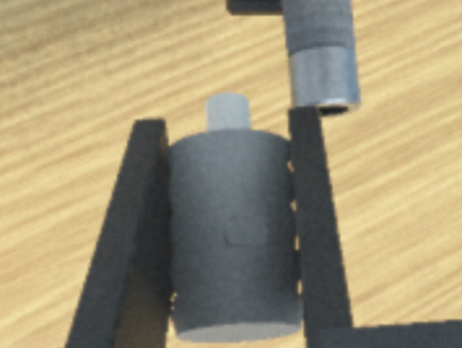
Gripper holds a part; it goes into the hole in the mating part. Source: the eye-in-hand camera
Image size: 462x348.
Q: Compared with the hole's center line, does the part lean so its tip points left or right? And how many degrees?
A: right, 1°
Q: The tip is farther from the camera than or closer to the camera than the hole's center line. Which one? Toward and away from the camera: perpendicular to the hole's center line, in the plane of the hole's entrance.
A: closer
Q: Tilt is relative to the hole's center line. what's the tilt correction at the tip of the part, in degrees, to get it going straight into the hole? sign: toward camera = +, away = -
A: +9°
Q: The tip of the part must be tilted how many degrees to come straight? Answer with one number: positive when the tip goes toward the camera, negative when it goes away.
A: +9°
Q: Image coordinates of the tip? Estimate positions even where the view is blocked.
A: (227, 101)
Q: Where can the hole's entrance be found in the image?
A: (327, 111)
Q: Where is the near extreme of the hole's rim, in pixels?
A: (327, 105)
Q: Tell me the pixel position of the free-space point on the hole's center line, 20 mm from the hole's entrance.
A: (341, 257)
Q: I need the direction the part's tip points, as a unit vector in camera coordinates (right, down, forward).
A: [-0.07, -0.94, 0.33]
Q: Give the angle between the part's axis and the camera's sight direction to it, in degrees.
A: 67°
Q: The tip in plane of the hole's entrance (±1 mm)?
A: yes
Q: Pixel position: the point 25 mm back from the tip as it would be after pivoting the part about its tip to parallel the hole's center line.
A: (242, 306)
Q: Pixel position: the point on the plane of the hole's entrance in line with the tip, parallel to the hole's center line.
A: (226, 96)
